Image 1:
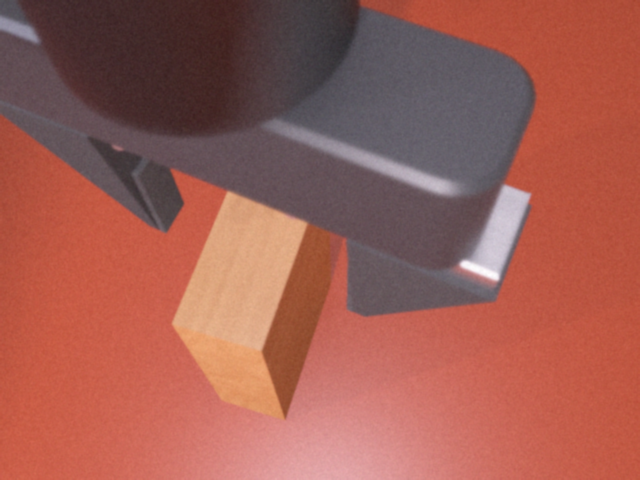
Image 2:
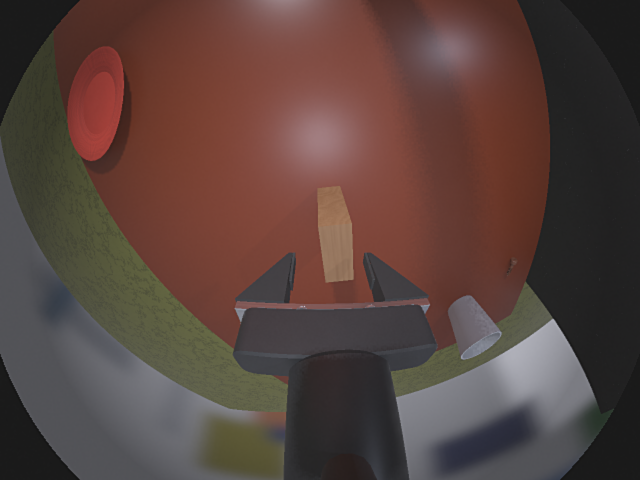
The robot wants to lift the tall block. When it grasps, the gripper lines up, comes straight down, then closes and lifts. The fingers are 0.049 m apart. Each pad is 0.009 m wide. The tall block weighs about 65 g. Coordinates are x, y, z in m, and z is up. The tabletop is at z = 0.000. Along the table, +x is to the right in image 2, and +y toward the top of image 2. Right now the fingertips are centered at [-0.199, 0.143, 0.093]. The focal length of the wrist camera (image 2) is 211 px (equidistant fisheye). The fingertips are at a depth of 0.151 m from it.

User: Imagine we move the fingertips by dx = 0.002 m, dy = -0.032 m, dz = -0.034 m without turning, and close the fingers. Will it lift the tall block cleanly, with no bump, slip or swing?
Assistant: Yes.

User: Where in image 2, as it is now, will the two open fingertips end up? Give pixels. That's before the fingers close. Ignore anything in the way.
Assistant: [302, 263] and [354, 262]

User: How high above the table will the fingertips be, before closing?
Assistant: 0.060 m

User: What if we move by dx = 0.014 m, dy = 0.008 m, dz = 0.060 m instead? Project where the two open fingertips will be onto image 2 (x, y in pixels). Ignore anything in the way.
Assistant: [313, 319] and [410, 314]

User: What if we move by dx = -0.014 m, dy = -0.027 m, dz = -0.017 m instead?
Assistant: [283, 270] and [340, 270]

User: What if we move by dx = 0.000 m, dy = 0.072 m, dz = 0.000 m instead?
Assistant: [289, 154] and [375, 156]

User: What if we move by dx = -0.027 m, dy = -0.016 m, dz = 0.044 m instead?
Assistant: [251, 319] and [329, 322]
